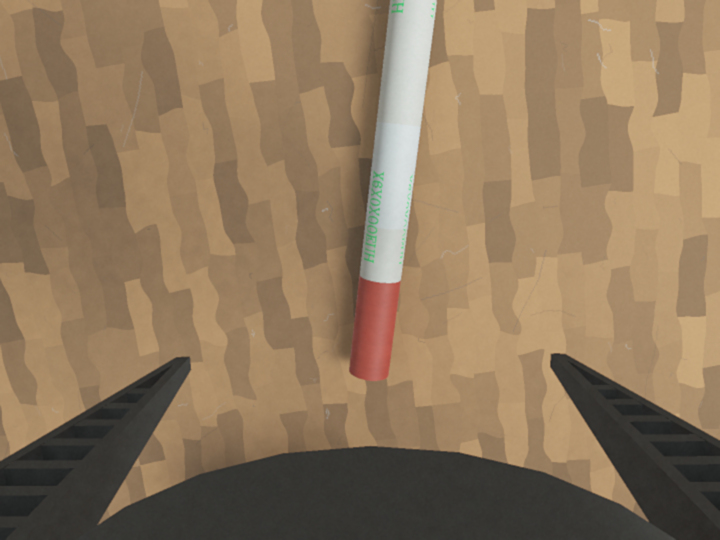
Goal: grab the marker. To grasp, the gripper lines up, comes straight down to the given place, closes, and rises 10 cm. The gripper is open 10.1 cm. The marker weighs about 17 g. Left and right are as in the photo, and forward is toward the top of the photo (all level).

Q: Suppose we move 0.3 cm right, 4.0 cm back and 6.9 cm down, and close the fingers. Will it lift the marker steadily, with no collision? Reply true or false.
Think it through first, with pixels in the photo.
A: Open fingertips: [253, 388] and [500, 386]
Their height above the table: 0.6 cm
Way in: clear.
Between the pads: nothing. They close 0.5 cm to the side of it.
Answer: false

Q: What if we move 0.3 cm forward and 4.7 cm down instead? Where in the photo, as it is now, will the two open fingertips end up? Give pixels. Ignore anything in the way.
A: [227, 304] and [511, 301]

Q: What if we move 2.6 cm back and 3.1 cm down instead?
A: [222, 397] and [516, 394]

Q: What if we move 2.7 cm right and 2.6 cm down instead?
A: [297, 332] and [611, 329]

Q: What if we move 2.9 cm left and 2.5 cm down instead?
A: [123, 332] and [436, 329]

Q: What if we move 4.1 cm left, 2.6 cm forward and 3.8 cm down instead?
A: [97, 244] and [398, 241]

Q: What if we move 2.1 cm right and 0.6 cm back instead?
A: [266, 382] and [623, 379]

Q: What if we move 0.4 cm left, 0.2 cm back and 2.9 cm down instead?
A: [203, 333] and [510, 330]

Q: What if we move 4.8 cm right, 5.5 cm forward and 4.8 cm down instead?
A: [361, 156] and [663, 152]
